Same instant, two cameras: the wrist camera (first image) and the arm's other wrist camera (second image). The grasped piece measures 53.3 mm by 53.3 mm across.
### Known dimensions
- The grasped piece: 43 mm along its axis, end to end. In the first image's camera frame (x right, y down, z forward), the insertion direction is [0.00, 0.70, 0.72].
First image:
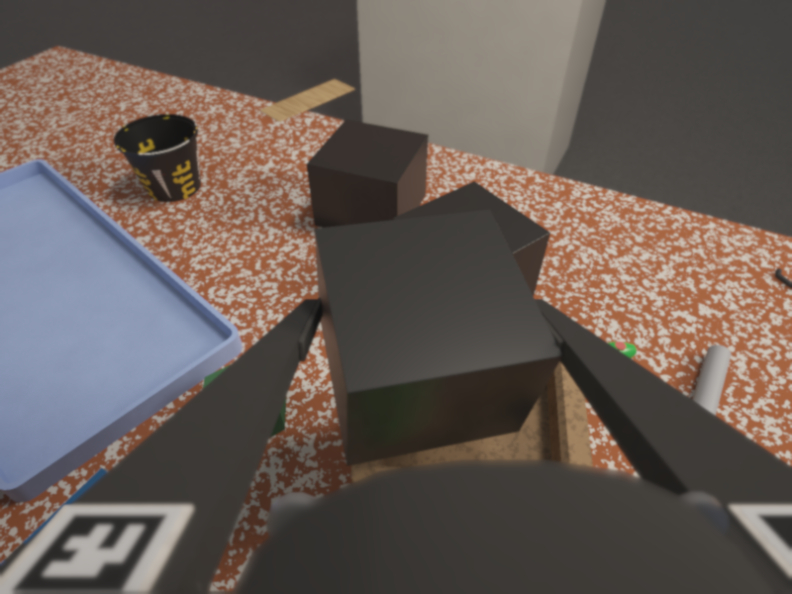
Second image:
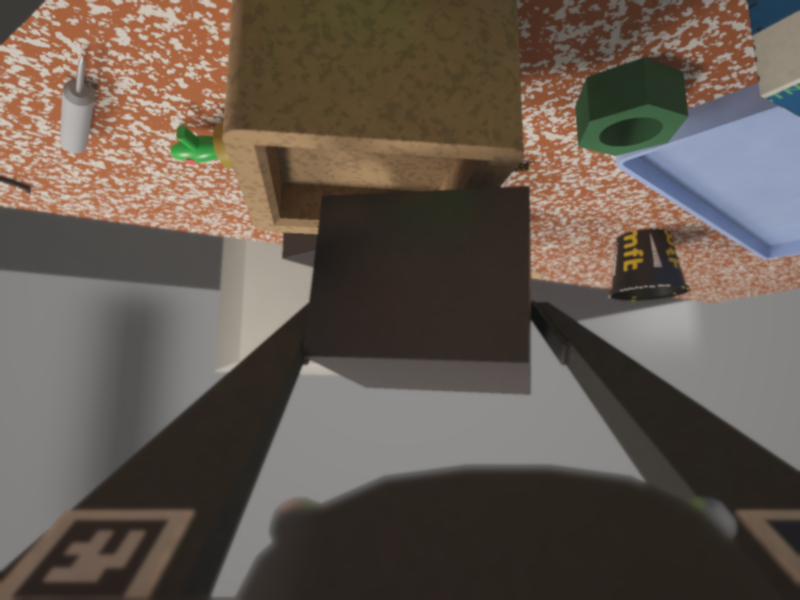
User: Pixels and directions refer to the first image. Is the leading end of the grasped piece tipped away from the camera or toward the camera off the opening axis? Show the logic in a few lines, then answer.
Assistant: Leading end at [413, 371]
30 mm back along its center line: [423, 317]
If it were straight, that would be at [415, 309]
The difference has a component of 6.2 px toward the camera
At about 2.61 px/mm, that's 6.2 / 2.61 = 2.4 mm
Its tail end leans asin(2.4 / 30) = 5° that way, so its leading end points away from the camera
=> Away

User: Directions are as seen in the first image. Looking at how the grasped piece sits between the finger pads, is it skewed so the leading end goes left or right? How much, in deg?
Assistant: Left, 4°

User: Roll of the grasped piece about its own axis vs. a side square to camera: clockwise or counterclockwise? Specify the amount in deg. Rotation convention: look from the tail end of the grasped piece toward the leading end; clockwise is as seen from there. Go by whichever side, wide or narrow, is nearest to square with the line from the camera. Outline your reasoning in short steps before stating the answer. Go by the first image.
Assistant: Across its leading end, its midline runs from [332, 385] to [490, 359]
Square to the camera, that would run from [333, 356] to [494, 387]
So it's rolled about 24° counterclockwise
=> Counterclockwise, 24°

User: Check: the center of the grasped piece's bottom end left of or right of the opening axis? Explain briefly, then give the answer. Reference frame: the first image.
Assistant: Leading end at [413, 371], opening at [475, 397]
Gap along the axis ≈ 9.7 mm
Pushed straight in, it lands at [412, 389]
Its miss has a component of 63.6 px left
Scale that way ≈ 2.99 px/mm
Offset = 63.6 / 2.99 = 21.3 mm
=> Left

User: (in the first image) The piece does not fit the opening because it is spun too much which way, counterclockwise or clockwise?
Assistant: counterclockwise

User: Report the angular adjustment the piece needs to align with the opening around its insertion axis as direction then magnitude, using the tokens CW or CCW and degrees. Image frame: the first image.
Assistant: CW 22

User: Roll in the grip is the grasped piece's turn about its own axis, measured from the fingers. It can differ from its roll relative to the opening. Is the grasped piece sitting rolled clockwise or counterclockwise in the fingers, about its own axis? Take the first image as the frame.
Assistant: Counterclockwise
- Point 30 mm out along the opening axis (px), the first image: [486, 340]
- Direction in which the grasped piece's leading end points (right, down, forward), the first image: [-0.07, 0.63, 0.78]
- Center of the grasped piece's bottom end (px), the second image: [438, 233]
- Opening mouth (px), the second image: [367, 198]
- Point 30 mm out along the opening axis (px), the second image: [366, 298]
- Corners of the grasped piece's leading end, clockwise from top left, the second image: [322, 195], [529, 185], [531, 263], [376, 266]
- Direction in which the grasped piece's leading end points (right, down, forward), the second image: [0.07, -0.96, 0.28]
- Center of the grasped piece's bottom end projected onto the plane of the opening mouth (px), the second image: [438, 202]

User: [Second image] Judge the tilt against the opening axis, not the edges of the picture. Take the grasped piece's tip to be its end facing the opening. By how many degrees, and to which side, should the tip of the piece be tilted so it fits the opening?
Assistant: 4° to the left

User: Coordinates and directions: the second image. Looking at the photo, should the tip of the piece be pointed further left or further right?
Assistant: It should be pointed further left.
